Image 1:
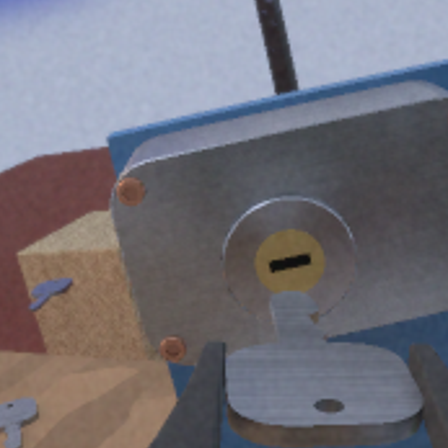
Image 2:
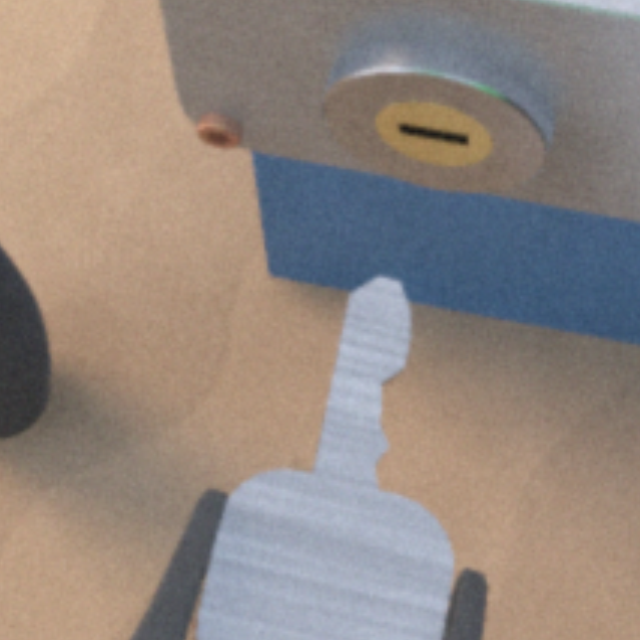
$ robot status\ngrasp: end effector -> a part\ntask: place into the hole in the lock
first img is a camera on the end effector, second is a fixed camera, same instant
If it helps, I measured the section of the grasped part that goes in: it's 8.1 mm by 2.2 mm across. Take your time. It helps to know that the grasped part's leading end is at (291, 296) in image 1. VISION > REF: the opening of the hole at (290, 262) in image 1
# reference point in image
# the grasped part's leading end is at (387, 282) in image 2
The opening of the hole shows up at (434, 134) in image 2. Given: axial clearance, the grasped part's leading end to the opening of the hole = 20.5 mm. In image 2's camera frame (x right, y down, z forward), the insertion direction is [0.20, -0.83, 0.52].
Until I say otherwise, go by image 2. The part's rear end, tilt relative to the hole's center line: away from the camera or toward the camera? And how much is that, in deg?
0°
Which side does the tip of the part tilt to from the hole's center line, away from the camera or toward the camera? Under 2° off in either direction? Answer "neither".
neither
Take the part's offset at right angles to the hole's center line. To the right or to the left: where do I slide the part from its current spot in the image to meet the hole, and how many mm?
To the right, 1 mm
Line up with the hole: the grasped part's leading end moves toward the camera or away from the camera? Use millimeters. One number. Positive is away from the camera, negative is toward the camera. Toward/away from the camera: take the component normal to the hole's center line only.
1
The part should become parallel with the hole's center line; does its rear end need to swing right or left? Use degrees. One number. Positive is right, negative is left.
-3
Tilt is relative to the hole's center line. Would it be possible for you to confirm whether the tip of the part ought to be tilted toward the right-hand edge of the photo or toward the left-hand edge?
It ought to be tilted toward the right-hand edge.
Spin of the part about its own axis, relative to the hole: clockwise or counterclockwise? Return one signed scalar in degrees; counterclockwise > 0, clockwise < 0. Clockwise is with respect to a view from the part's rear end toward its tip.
-14
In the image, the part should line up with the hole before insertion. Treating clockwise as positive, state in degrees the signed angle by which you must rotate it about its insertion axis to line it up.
-14°
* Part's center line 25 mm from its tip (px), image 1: (308, 352)
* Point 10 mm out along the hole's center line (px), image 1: (293, 279)
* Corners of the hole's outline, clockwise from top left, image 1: (268, 261), (309, 252), (311, 264), (270, 273)
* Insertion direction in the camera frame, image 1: [0.01, -0.24, 0.97]
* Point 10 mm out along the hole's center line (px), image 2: (415, 207)
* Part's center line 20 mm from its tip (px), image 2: (355, 443)
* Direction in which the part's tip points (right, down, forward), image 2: [0.16, -0.84, 0.52]
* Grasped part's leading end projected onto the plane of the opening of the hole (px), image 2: (426, 129)
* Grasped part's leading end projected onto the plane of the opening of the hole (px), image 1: (284, 260)
